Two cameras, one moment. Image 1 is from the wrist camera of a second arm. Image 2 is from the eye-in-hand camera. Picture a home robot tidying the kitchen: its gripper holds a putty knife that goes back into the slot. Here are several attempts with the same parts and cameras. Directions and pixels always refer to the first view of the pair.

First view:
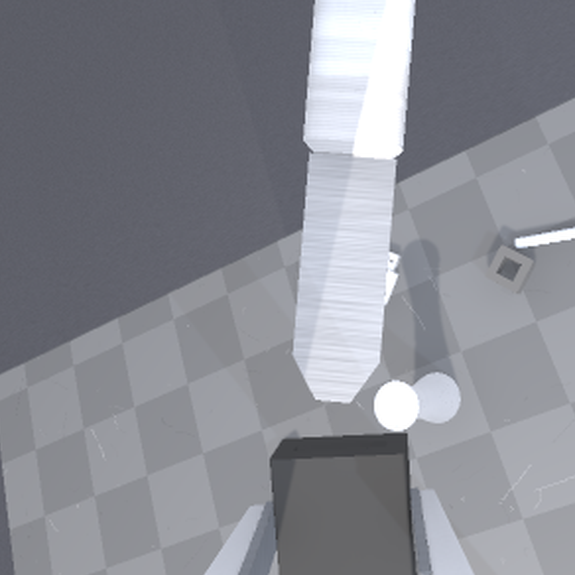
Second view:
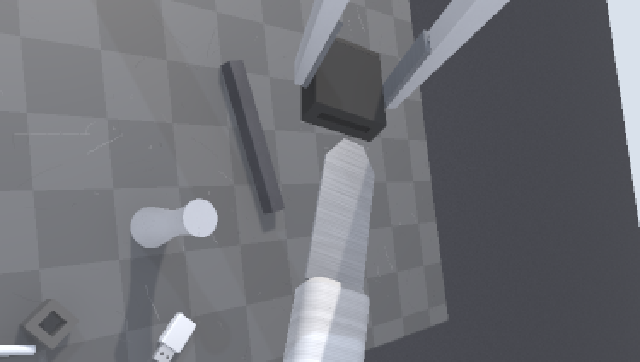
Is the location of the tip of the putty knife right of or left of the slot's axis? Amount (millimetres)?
Left, 1 mm
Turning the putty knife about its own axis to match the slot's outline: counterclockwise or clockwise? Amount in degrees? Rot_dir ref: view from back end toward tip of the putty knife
0 degrees
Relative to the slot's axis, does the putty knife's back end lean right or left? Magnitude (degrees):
Right, 9 degrees
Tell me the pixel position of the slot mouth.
x=340, y=445
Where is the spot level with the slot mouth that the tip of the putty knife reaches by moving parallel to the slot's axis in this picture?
x=337, y=455
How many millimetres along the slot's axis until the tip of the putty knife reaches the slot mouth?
10 mm

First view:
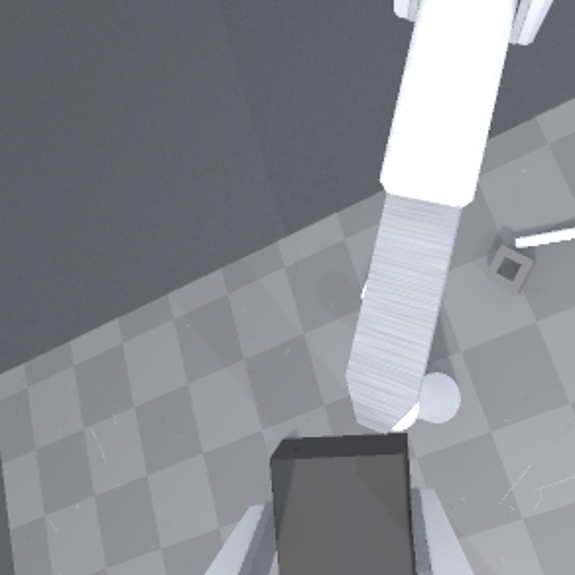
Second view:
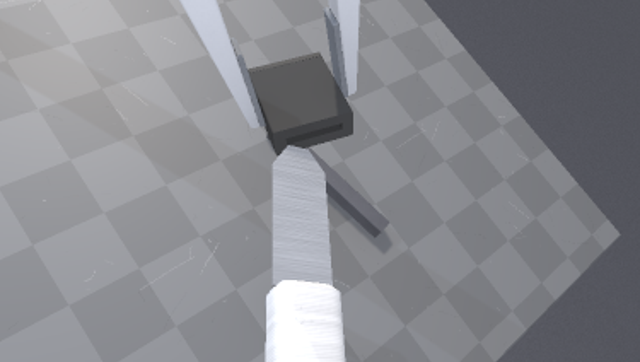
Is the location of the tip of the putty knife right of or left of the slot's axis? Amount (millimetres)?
Right, 6 mm
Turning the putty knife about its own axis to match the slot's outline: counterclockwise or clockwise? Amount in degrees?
Counterclockwise, 25 degrees
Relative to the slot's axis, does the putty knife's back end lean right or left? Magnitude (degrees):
Right, 17 degrees
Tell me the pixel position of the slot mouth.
x=340, y=445
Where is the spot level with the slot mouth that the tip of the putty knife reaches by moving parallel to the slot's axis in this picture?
x=372, y=442
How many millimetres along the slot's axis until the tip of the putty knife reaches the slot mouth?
3 mm

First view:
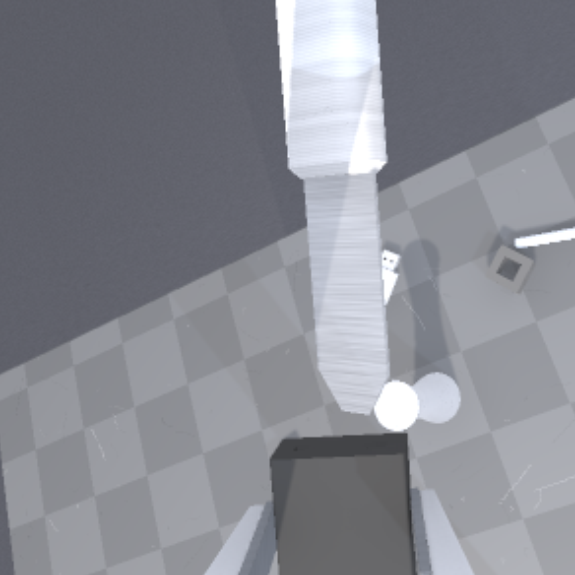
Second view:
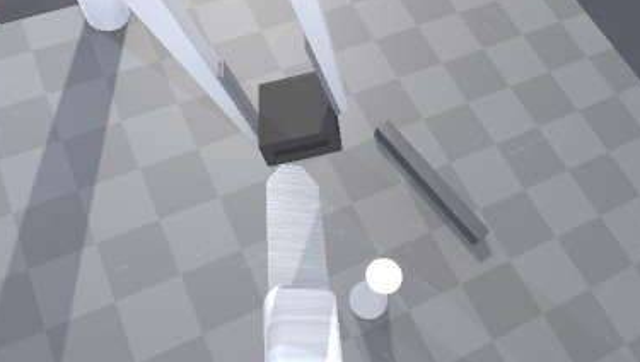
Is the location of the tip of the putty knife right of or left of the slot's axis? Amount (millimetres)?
Right, 3 mm
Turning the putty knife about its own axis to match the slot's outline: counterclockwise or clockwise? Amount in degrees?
Counterclockwise, 27 degrees
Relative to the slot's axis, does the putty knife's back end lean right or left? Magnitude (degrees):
0 degrees
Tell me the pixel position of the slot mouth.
x=340, y=445
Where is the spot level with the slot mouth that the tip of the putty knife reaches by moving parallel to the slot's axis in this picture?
x=358, y=445
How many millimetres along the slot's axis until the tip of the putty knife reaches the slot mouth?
7 mm

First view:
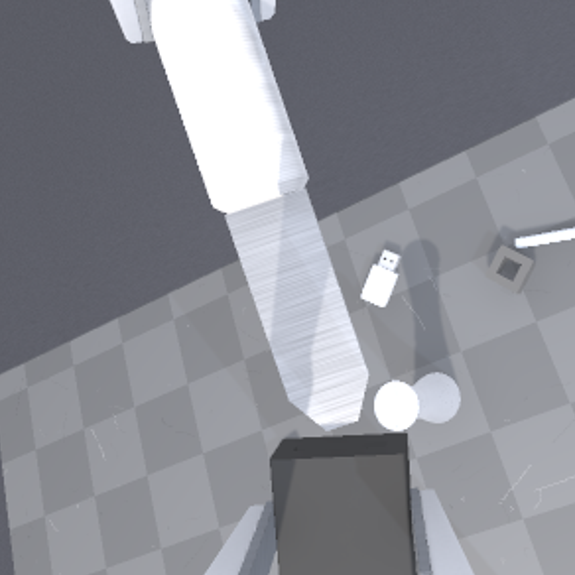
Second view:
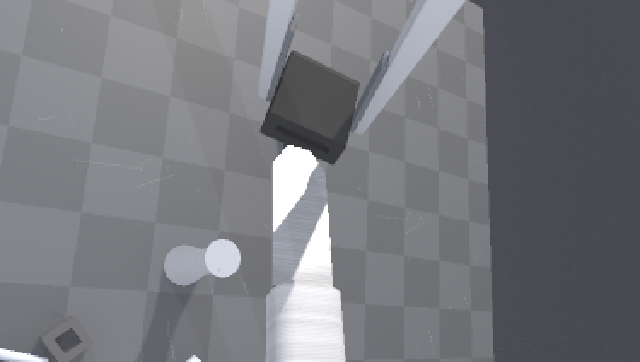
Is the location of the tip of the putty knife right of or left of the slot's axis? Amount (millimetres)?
Right, 1 mm
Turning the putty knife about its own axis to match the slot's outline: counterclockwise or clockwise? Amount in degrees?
Clockwise, 2 degrees
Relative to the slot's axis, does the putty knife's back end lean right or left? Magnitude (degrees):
Left, 14 degrees
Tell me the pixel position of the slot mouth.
x=340, y=445
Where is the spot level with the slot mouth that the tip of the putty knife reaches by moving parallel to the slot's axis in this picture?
x=344, y=445
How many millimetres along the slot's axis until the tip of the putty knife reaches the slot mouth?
4 mm

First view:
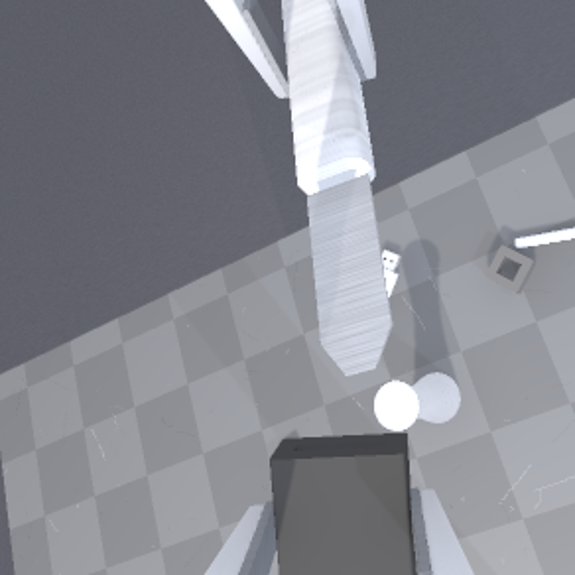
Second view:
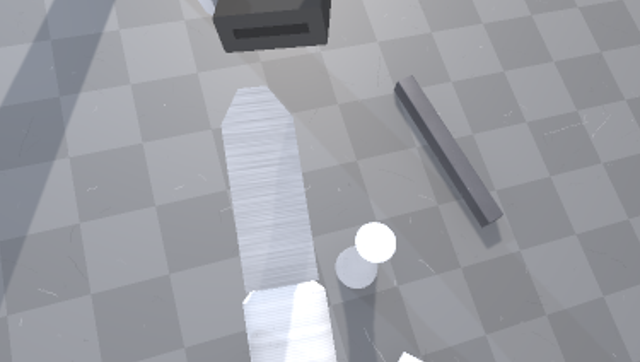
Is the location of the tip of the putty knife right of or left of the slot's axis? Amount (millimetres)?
Right, 5 mm
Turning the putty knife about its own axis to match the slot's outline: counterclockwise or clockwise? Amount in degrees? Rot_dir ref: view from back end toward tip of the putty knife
Counterclockwise, 15 degrees
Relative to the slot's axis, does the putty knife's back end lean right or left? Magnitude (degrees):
Left, 2 degrees
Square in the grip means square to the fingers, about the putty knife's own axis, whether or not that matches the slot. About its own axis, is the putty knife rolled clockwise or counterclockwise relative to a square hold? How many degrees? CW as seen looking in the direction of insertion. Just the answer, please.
Clockwise, 9 degrees
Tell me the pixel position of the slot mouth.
x=340, y=445
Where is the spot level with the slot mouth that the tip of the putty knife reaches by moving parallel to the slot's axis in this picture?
x=365, y=433
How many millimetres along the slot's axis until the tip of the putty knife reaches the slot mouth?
13 mm

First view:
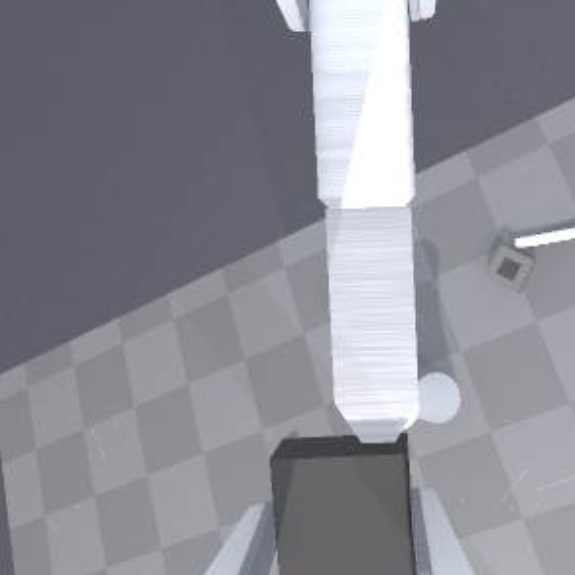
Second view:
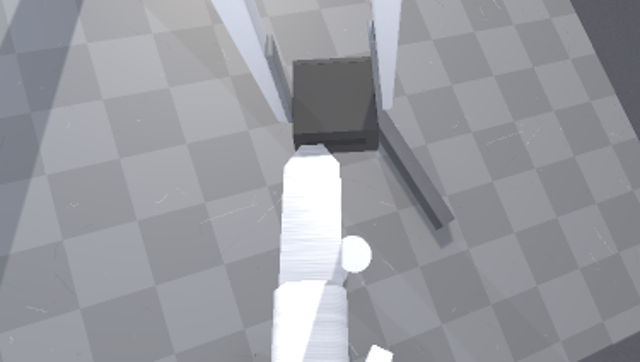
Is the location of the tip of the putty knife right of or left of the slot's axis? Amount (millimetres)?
Right, 7 mm
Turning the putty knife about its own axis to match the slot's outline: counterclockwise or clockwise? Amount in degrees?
0 degrees
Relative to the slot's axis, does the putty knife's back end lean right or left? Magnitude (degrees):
Right, 2 degrees
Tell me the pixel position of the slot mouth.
x=340, y=445
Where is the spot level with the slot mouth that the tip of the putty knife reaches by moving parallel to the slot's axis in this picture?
x=378, y=443
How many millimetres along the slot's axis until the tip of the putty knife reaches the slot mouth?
0 mm
